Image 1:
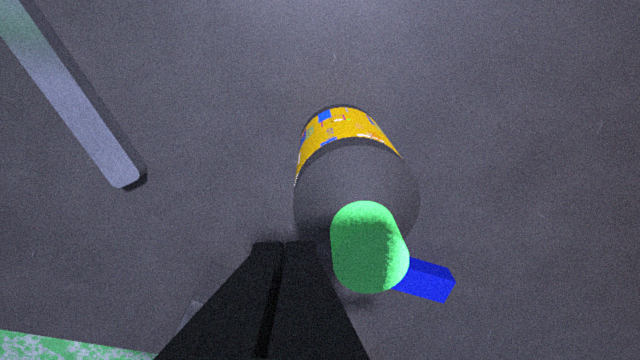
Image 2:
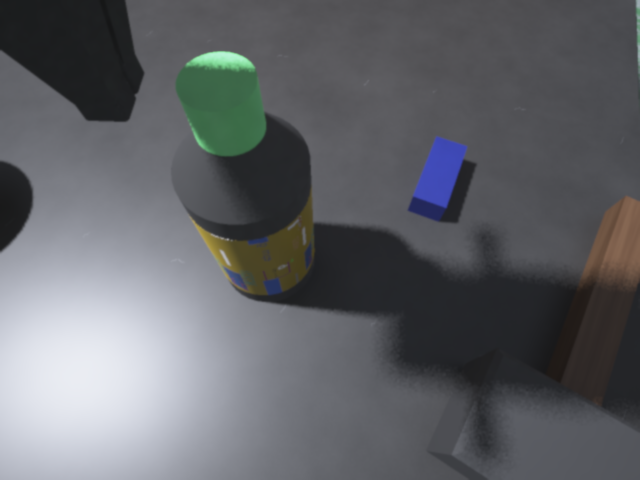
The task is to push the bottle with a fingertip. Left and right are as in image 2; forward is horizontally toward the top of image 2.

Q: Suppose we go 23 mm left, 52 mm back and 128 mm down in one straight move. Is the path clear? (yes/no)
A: yes
